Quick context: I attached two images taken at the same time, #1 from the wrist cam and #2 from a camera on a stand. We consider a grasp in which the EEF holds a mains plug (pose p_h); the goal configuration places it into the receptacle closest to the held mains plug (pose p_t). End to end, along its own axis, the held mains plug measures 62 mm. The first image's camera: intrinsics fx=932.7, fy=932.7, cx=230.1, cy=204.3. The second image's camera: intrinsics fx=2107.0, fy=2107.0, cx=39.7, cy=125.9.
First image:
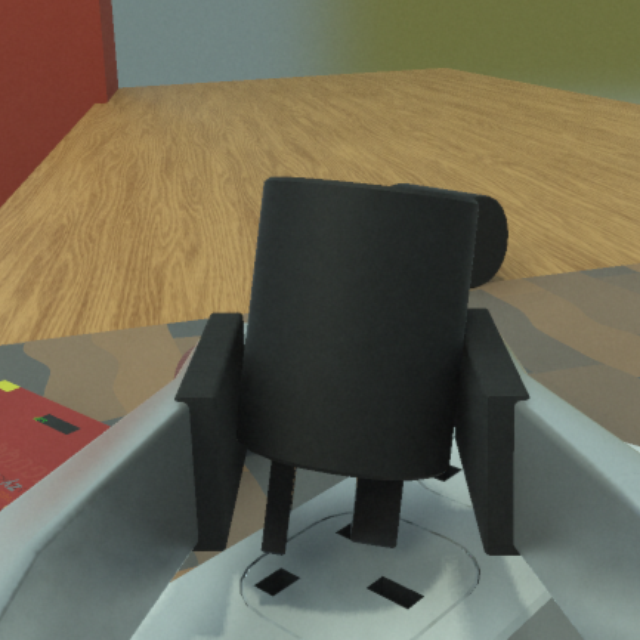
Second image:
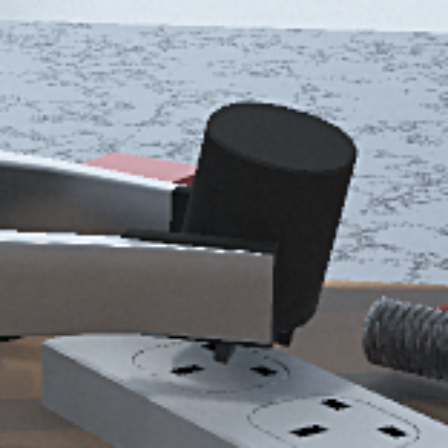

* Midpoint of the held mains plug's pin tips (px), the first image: (330, 536)
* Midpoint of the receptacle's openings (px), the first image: (359, 574)
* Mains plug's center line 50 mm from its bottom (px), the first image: (362, 258)
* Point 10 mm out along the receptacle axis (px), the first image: (358, 522)
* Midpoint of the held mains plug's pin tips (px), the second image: (231, 344)
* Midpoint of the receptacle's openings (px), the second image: (209, 365)
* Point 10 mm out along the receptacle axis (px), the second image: (210, 329)
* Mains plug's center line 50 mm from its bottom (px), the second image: (272, 178)
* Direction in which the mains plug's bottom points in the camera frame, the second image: [-0.17, 0.89, 0.42]
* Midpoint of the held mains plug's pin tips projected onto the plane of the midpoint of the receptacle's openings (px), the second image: (230, 361)
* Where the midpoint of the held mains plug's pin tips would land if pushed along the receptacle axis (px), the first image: (331, 560)
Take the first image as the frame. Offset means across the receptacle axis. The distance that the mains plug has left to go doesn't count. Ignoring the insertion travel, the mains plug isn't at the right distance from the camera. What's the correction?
Bring it closer to the camera.
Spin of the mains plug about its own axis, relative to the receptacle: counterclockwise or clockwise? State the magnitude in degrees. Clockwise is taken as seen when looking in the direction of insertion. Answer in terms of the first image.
Counterclockwise, 39°
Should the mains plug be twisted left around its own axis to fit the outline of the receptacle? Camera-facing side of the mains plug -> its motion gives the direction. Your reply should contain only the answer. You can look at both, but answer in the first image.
Yes
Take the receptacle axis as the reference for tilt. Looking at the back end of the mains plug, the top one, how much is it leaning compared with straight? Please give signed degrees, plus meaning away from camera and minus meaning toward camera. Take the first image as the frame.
+13°
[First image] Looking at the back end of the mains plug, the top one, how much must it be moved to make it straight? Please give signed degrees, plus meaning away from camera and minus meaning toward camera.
-13°
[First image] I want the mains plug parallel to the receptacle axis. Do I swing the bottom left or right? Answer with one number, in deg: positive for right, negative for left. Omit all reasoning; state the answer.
9
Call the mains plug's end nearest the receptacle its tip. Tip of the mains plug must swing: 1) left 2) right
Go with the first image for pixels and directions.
2
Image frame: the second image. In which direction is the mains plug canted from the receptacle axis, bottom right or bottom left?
Left
